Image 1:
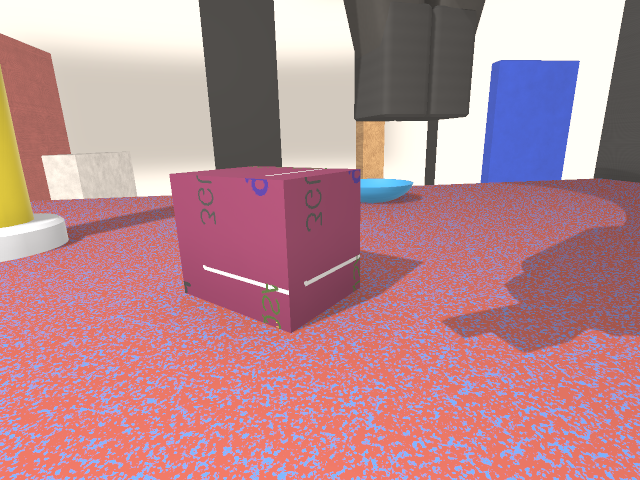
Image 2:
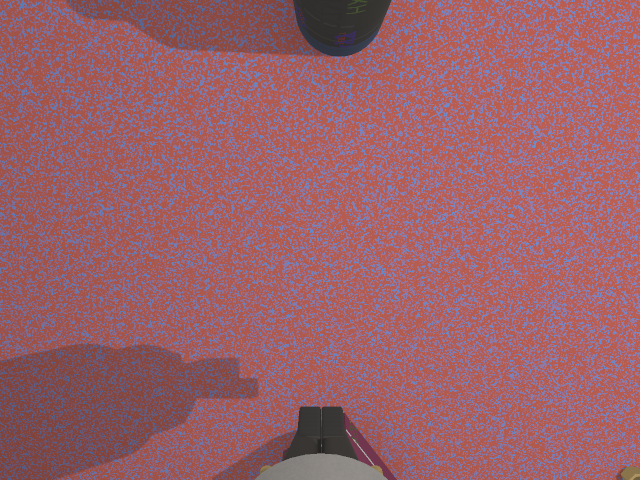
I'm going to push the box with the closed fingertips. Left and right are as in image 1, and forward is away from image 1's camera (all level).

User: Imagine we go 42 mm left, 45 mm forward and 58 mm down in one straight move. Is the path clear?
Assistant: No
